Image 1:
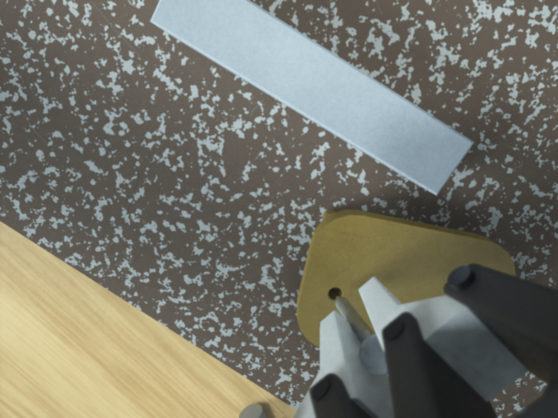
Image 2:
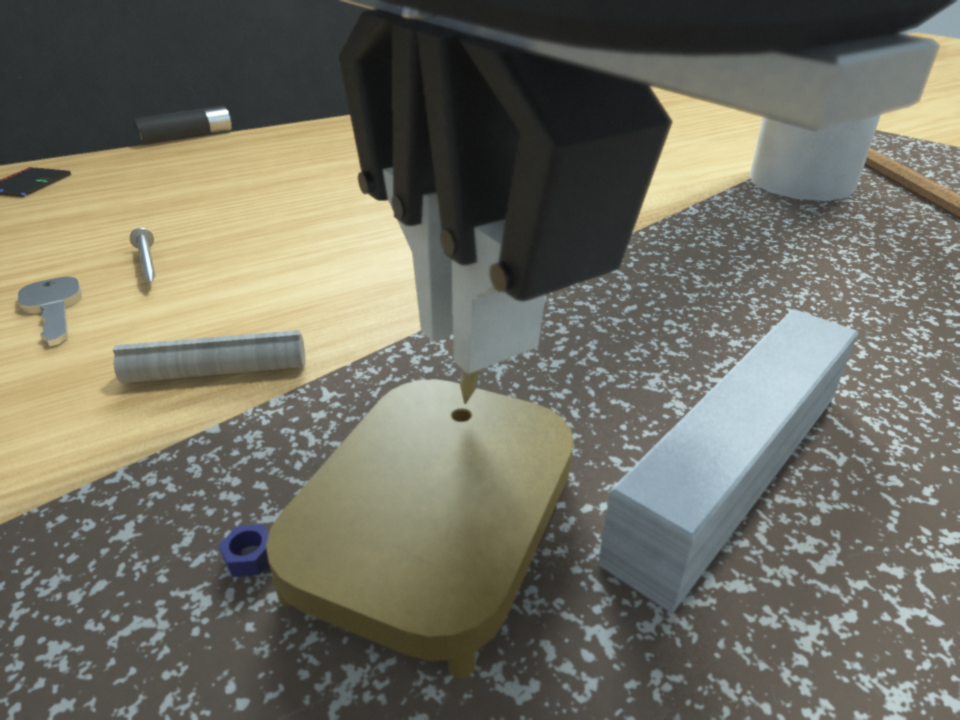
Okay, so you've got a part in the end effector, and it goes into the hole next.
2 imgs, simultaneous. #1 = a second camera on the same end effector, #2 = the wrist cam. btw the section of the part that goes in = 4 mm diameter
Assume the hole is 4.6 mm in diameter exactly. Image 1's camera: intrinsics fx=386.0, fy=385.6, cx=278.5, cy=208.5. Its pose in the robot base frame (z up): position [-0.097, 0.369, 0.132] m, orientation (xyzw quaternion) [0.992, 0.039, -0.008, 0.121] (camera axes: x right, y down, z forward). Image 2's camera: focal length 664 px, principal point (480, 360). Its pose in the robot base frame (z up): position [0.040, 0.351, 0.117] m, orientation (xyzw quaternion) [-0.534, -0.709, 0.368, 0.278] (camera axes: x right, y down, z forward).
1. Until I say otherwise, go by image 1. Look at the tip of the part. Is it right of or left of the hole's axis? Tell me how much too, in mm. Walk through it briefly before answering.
Tip at (337, 296), hole at (335, 294)
Gap along the axis ≈ 3.8 mm
Pushed straight in, it lands at (335, 291)
Its miss has a component of 0.9 px right
Scale that way ≈ 3.03 px/mm
Offset = 0.9 / 3.03 = 0.3 mm
=> 0.3 mm right
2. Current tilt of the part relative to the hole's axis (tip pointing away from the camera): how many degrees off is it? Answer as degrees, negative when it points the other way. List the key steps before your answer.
Tip at (337, 296)
30 mm back along its center line: (365, 334)
If it were straight, that would be at (351, 352)
The difference has a component of 13.6 px towards the camera
At about 3.61 px/mm, that's 13.6 / 3.61 = 3.8 mm
Its rear end leans asin(3.8 / 30) = 7° that way, so its tip points away from the camera
=> +7
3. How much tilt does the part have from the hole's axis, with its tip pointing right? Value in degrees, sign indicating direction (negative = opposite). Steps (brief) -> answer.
Tip at (337, 296)
30 mm back along its center line: (365, 334)
If it were straight, that would be at (351, 352)
The difference has a component of 17.3 px right
At about 4.1 px/mm, that's 17.3 / 4.1 = 4.2 mm
Its rear end leans asin(4.2 / 30) = 8° that way, so its tip points left
=> -8
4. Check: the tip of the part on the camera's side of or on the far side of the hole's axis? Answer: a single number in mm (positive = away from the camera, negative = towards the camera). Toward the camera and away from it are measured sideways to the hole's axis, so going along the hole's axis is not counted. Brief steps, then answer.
Image 1: tip at (337, 296), hole at (335, 294)
Image 2: tip at (465, 403), hole at (461, 415)
Let g be the gap along the axis, d the offset away from image 1's camera, and s the offset to the right in image 1
s ≈ 0.3 mm
In image 1 it looks 0.9 mm out along the axis: 0.45 g + 0.89 d = 0.9
In image 2 it looks 2.8 mm out along the axis: 0.77 g - 0.02 d - 0.64 s = 2.8
Solving: g = 3.9 mm, d = -0.9 mm
=> -0.9
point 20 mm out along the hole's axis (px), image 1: (343, 326)
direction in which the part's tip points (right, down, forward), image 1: [-0.08, -0.08, 0.99]
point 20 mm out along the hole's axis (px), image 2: (460, 346)
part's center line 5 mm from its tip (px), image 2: (467, 388)
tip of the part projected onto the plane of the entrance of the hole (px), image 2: (465, 415)
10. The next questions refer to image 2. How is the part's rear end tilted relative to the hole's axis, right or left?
right
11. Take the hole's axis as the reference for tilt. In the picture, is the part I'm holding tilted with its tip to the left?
Yes
